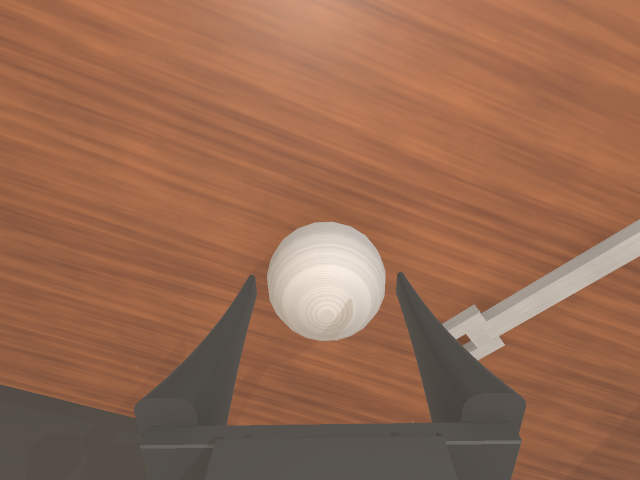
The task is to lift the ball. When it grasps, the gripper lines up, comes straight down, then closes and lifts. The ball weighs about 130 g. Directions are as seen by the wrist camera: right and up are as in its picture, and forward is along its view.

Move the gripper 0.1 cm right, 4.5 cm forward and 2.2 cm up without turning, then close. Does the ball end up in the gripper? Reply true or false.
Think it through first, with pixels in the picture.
Open fingertips: (270, 236) and (382, 234)
Their height above the table: 4.5 cm
Way in: clear.
The fingers overlap it by 1.4 cm from their tips.
They meet a corner or a slope.
That's too steep for friction to hold.
Answer: false
